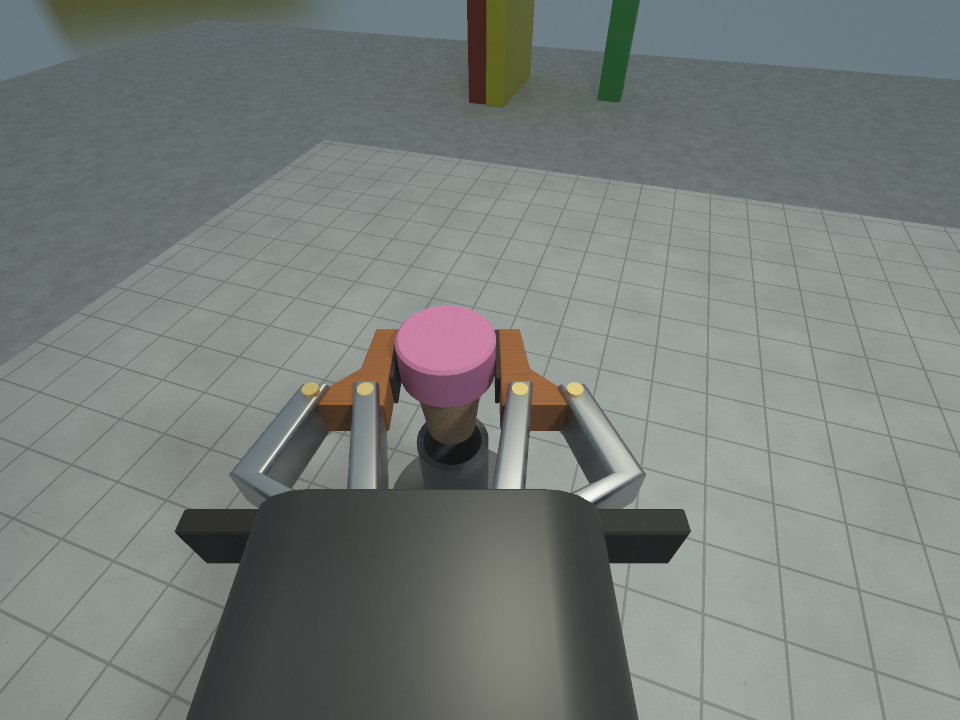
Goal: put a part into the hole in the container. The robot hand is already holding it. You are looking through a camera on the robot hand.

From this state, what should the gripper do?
It's lined up and straight, so guide it straight in.
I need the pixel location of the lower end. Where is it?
(451, 424)
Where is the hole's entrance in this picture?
(452, 439)
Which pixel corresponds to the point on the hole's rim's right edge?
(481, 436)
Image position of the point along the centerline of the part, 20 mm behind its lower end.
(449, 388)
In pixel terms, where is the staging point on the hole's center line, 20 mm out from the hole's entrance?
(449, 405)
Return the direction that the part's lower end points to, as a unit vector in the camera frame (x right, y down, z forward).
[0.00, 0.70, 0.72]
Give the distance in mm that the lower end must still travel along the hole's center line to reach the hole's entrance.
9.0 mm
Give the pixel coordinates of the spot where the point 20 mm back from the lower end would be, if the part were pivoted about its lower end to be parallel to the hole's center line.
(448, 388)
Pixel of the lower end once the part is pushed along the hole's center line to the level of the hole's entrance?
(452, 439)
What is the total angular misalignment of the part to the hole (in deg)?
0
